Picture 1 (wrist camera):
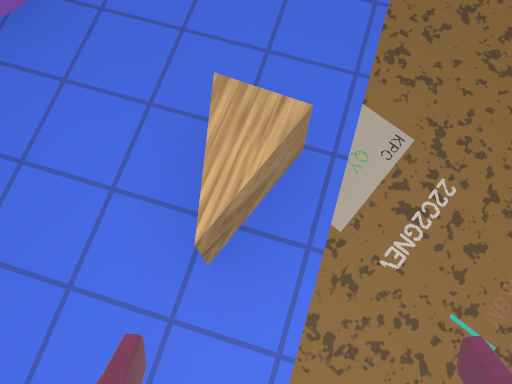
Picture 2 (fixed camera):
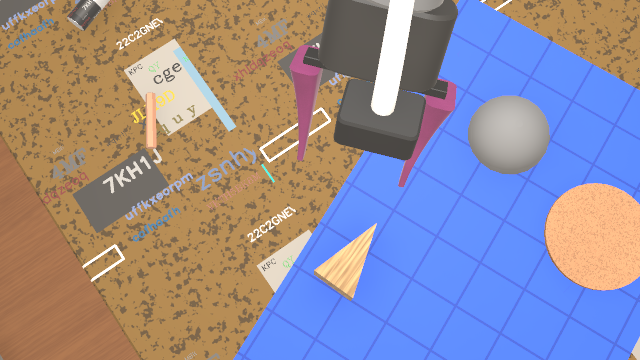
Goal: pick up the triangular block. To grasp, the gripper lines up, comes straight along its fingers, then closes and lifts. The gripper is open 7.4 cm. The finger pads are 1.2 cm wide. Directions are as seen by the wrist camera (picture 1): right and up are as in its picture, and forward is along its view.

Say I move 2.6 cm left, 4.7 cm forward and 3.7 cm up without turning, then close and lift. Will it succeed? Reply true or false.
true

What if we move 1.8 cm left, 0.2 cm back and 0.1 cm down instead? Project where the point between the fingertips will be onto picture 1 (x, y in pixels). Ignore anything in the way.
(223, 359)

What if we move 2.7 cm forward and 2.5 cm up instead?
(292, 236)

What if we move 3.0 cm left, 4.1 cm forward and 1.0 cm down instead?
(196, 336)

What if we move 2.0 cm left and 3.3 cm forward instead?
(224, 313)

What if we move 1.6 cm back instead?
(309, 381)
